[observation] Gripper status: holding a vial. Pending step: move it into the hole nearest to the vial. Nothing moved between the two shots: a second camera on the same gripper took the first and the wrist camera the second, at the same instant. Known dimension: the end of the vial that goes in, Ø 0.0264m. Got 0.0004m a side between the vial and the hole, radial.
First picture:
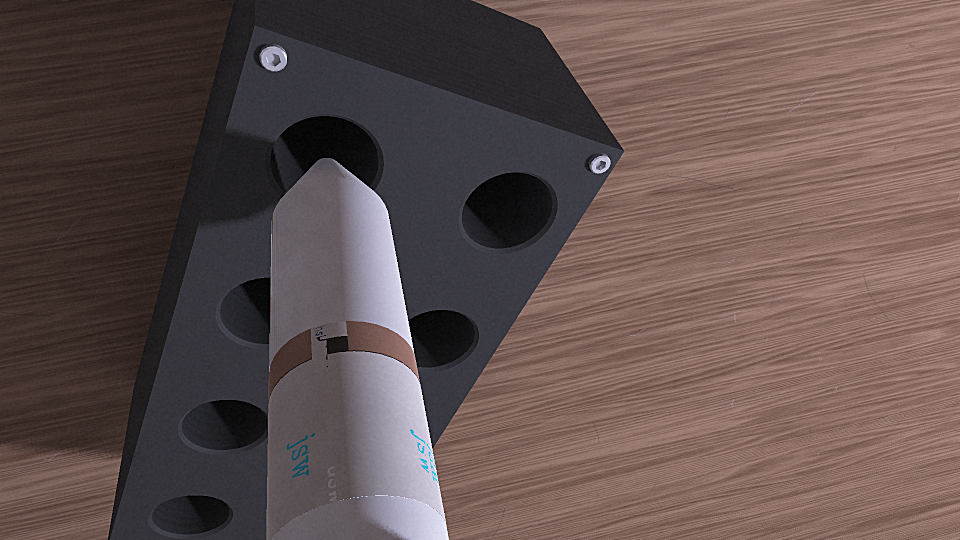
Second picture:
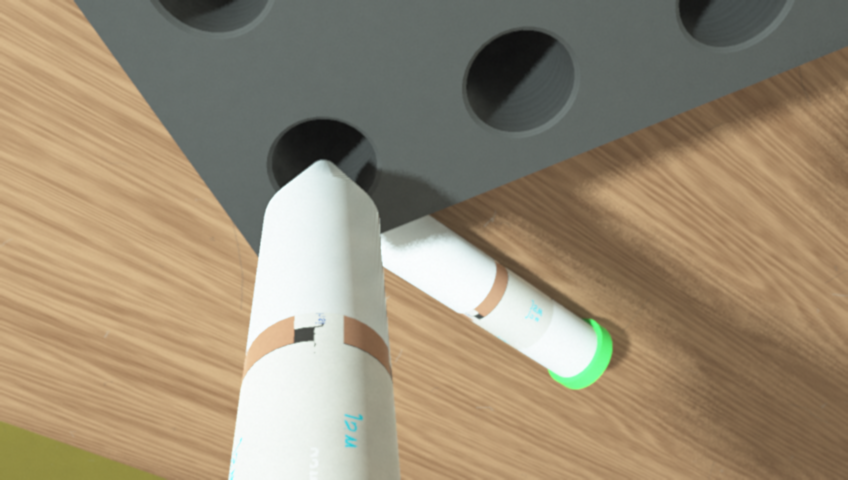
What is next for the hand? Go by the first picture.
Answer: It's lined up and straight, so push it straight in.
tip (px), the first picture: (326, 169)
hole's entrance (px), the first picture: (325, 165)
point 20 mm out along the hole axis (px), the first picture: (331, 212)
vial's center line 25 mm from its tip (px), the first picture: (331, 228)
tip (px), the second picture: (323, 171)
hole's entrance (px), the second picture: (324, 168)
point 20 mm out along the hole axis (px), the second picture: (322, 211)
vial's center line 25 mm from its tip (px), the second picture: (322, 228)
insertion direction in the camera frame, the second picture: [-0.09, -0.58, 0.81]
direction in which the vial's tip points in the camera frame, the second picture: [-0.09, -0.59, 0.80]
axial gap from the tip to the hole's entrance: 1.6 mm
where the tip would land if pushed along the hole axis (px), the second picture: (324, 168)
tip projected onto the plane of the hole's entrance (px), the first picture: (326, 165)
